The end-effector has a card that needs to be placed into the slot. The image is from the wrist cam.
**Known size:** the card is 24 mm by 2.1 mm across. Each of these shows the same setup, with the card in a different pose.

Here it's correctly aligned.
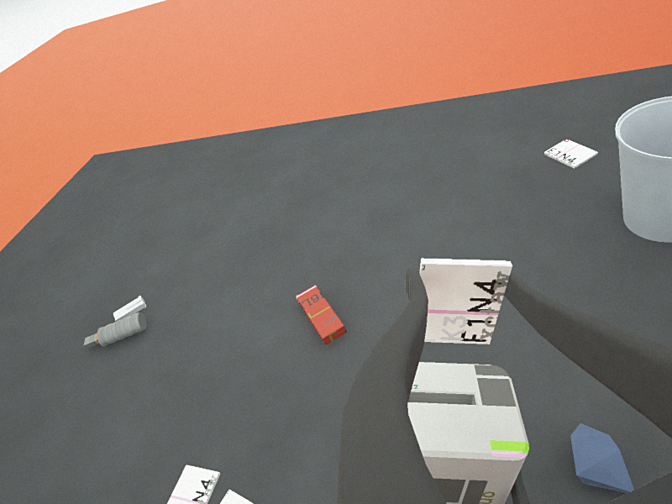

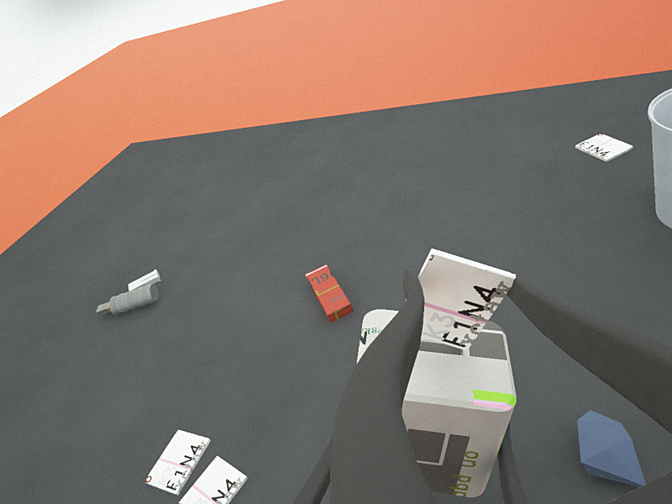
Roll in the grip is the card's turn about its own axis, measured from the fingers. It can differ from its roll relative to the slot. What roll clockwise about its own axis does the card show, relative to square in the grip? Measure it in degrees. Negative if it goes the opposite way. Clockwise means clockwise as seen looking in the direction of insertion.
6
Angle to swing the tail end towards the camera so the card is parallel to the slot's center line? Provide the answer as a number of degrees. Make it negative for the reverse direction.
0
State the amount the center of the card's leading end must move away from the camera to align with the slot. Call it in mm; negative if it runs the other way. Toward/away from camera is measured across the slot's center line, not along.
2.8
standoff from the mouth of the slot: 7.0 mm

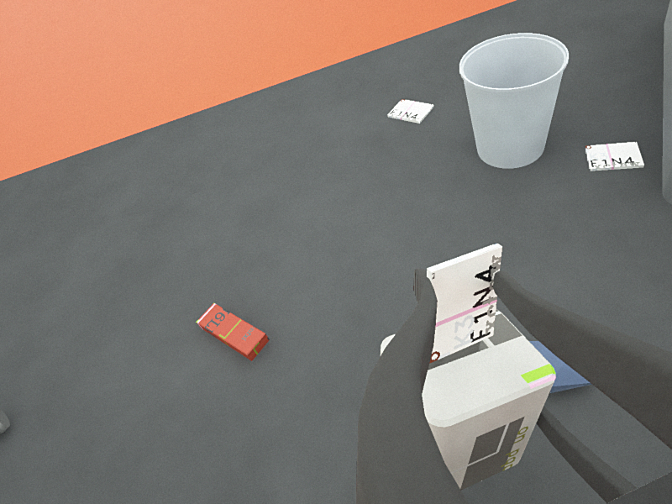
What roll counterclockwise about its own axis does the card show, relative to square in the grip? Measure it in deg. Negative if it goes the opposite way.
30
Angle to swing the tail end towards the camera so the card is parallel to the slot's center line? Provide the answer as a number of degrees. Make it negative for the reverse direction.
7
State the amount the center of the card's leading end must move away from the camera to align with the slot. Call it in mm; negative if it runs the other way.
6.0
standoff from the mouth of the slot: 10.7 mm
